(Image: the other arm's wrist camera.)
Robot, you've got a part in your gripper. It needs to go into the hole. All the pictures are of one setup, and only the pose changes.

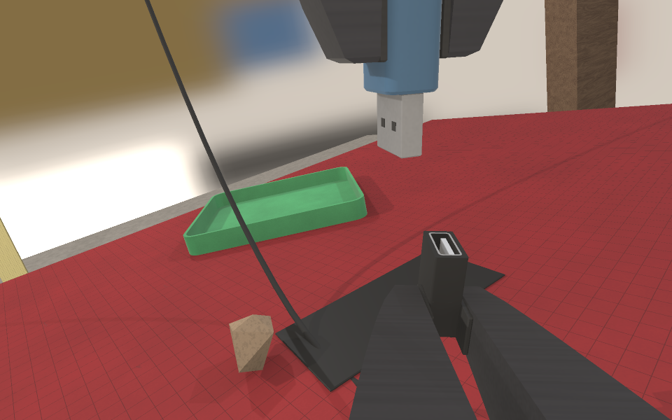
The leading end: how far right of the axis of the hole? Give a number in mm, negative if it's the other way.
-12.5
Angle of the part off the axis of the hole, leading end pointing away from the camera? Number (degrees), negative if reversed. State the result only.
1
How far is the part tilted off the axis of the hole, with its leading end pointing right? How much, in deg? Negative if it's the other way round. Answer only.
3
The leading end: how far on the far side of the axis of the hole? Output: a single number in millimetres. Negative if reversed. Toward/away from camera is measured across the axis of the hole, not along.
-16.6
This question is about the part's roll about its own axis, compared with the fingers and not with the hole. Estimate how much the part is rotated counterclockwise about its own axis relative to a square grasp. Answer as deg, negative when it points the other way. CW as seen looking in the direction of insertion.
0
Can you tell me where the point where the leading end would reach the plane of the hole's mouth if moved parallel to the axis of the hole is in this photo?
(390, 268)

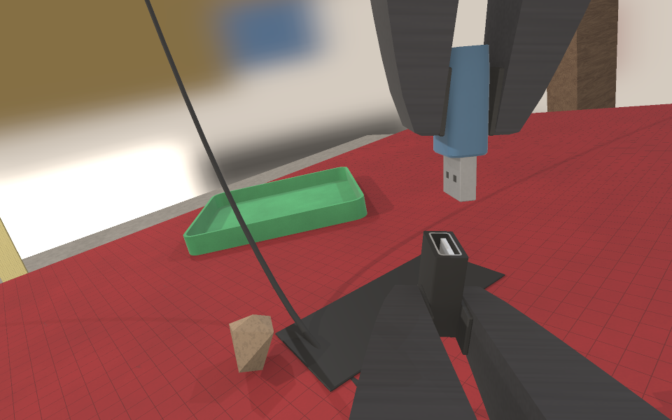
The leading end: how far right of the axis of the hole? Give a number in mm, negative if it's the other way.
2.1
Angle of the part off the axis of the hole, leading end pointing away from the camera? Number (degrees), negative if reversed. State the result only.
-3
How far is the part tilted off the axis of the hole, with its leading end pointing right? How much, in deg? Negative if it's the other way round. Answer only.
7
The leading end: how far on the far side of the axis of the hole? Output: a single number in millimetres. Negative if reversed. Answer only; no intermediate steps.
10.9
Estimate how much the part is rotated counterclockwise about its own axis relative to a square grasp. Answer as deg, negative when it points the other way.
0
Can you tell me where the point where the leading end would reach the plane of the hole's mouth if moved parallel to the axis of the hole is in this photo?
(454, 228)

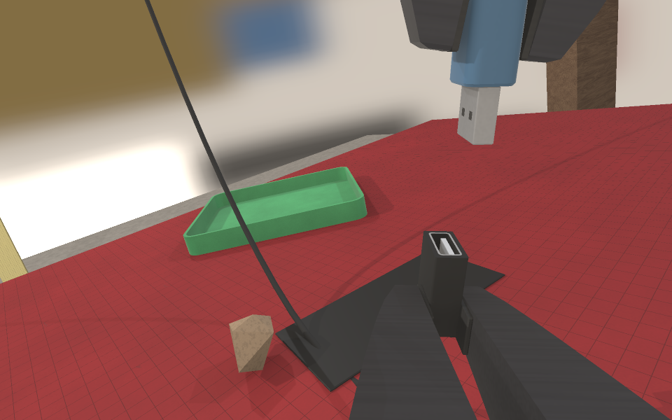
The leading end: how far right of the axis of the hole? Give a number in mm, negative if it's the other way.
3.6
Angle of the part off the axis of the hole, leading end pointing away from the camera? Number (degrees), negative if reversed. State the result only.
2
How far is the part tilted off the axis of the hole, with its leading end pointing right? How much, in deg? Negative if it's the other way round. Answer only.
1
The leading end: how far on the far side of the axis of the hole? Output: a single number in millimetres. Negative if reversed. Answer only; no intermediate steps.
-3.2
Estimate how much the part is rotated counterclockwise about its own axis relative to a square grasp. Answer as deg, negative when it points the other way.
0
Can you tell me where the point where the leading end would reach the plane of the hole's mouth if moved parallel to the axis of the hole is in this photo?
(458, 250)
